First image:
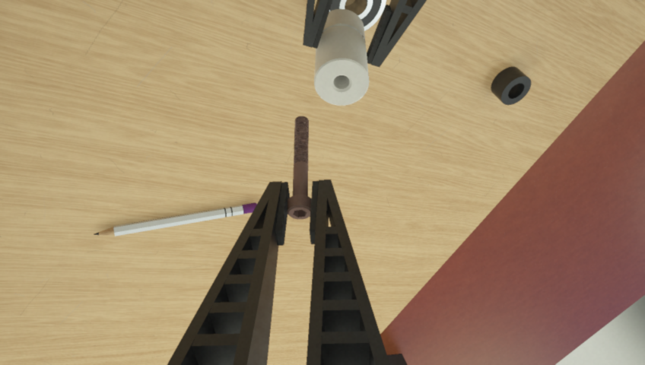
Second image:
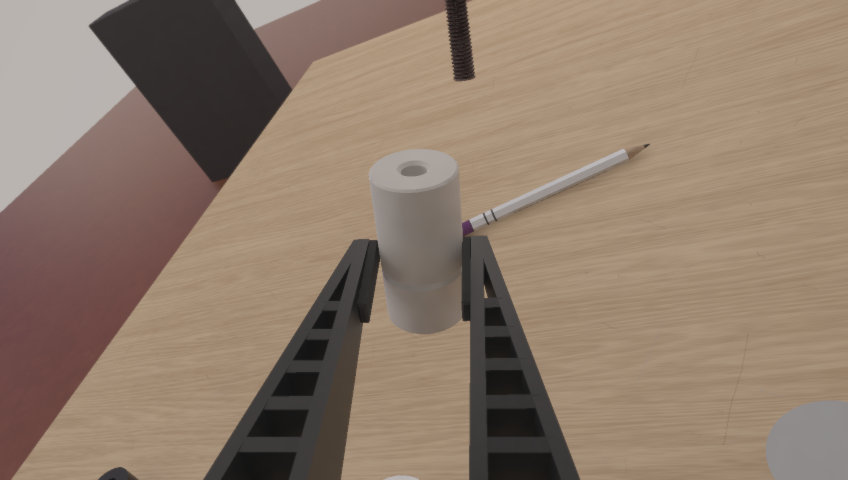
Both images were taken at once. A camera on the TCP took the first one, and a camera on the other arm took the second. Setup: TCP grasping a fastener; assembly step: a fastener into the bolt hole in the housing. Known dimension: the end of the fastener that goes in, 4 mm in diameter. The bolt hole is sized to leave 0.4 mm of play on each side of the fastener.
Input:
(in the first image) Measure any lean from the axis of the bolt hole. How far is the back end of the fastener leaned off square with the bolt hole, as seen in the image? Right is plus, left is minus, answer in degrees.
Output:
2°
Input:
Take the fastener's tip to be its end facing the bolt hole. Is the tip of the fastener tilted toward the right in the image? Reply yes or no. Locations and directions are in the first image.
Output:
no
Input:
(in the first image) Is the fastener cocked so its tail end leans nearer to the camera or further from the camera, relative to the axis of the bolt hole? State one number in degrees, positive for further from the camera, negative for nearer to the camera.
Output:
10
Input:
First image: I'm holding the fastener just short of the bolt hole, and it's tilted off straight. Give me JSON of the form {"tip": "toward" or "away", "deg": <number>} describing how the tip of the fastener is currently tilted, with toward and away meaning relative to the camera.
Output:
{"tip": "toward", "deg": 10}
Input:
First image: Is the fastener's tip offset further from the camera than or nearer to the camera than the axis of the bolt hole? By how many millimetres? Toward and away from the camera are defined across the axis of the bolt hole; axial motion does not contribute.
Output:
3.8 mm further
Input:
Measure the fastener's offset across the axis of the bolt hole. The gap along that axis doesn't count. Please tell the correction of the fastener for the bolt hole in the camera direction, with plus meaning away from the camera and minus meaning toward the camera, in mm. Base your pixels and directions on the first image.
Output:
-3.8 mm
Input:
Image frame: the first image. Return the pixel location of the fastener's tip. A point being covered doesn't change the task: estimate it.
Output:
(301, 120)
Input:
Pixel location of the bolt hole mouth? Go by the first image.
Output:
(341, 83)
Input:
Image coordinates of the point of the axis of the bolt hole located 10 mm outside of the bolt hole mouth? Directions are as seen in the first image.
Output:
(341, 102)
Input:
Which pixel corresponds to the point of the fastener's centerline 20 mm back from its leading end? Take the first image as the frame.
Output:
(300, 177)
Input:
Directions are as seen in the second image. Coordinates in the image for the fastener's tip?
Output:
(464, 78)
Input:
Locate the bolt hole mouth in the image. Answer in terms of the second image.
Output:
(413, 168)
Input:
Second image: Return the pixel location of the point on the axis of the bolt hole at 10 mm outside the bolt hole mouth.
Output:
(408, 116)
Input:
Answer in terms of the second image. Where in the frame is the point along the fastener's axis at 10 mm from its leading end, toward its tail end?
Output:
(457, 19)
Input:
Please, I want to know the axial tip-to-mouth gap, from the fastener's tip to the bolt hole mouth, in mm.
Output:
13.7
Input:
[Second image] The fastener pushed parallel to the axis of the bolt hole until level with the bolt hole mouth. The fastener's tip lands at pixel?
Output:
(467, 149)
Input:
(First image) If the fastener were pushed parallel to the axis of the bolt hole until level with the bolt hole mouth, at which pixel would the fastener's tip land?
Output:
(303, 93)
